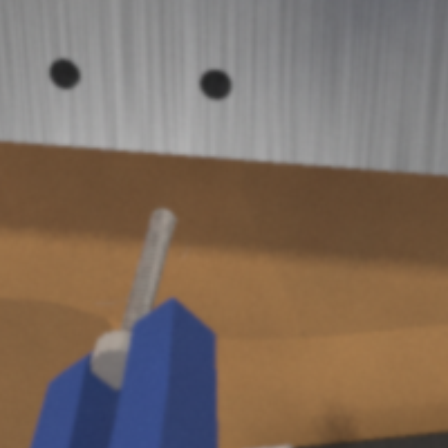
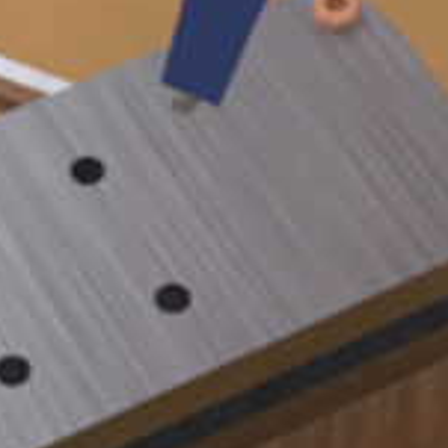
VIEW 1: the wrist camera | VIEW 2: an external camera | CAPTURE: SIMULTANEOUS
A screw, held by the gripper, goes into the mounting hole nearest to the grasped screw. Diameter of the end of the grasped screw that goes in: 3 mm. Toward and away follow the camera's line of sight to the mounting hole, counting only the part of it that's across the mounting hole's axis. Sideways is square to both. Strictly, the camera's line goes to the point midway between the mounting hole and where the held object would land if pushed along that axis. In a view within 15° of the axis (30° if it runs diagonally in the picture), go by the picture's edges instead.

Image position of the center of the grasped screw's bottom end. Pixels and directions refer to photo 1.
[164, 217]
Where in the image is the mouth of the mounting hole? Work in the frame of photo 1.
[215, 84]
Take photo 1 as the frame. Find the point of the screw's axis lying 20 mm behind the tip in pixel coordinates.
[129, 344]
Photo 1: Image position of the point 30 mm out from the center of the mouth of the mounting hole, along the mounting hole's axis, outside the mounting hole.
[171, 185]
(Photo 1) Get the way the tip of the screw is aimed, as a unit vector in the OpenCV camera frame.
[0.18, -0.81, 0.57]
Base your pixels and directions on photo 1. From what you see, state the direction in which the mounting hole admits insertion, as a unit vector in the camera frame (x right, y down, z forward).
[0.19, -0.61, 0.77]
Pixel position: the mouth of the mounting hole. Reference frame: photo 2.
[172, 298]
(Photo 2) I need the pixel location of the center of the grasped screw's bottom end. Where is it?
[183, 103]
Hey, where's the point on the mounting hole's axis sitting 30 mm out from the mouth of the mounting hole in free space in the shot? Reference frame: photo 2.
[176, 147]
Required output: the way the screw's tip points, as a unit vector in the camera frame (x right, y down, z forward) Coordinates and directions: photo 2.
[-0.13, 0.45, 0.88]
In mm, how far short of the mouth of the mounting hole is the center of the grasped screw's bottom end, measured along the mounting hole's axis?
37.9 mm
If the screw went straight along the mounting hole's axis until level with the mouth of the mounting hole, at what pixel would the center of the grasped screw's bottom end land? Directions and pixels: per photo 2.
[178, 296]
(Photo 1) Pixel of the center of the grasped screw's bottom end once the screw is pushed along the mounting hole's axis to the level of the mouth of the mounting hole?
[220, 85]
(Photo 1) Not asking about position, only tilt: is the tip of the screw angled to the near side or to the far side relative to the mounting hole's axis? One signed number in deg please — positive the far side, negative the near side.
-15.3
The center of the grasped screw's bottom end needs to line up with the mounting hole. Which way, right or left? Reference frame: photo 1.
Left
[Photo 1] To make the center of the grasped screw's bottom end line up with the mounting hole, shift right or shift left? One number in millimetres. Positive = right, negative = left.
-0.7
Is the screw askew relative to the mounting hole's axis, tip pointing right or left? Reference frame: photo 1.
Left
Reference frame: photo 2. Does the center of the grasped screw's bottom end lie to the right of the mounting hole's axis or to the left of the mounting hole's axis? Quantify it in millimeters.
Right, 0.7 mm
